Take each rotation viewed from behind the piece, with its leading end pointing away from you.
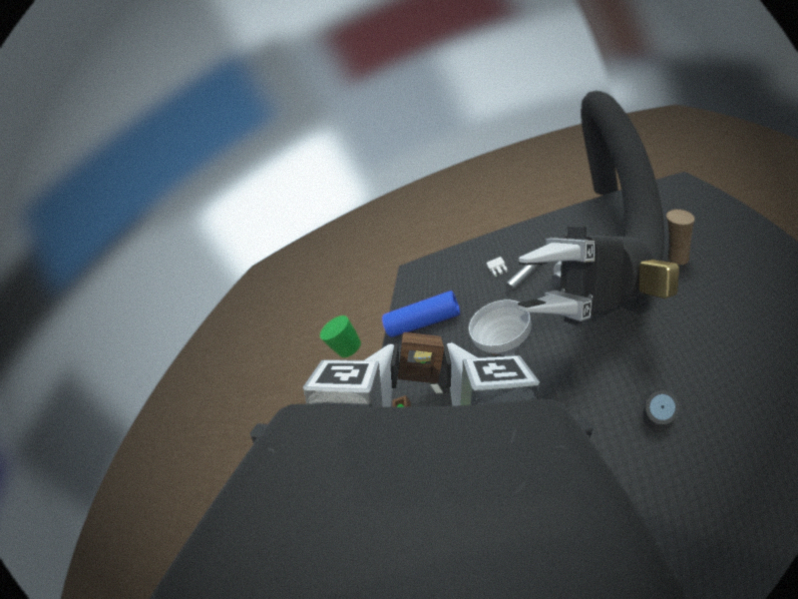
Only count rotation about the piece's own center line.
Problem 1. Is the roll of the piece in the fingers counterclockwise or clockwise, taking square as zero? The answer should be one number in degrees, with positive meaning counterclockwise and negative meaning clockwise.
-9
